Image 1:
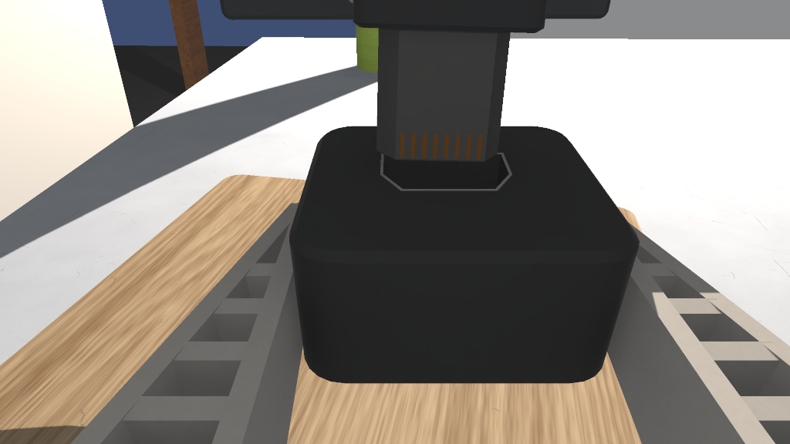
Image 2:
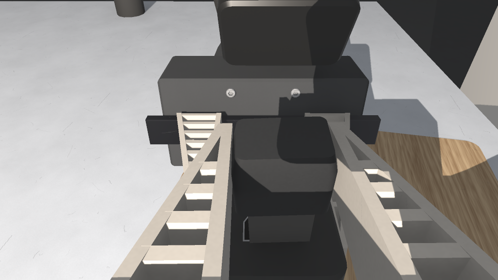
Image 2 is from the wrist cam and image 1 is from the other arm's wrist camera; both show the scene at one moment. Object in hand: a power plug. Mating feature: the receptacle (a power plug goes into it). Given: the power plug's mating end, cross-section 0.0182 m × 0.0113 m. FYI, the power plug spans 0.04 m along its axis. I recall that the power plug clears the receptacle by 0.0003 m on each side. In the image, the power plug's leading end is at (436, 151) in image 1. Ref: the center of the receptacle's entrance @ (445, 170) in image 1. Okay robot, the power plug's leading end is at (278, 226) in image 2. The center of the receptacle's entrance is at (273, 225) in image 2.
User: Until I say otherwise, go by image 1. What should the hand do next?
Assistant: Tilt the power plug's tail end 10 deg toward the camera, pivoting on its tip. Move the power plug 2 mm right and 2 mm toward the camera. Then push it straight in.
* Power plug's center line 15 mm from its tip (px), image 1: (442, 47)
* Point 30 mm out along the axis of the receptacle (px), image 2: (277, 152)
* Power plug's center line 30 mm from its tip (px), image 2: (281, 163)
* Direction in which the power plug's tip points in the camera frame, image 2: [0.03, 0.70, 0.71]
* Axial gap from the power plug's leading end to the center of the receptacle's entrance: 2 mm
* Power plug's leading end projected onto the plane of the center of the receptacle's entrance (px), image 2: (277, 230)
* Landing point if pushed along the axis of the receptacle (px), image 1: (435, 164)
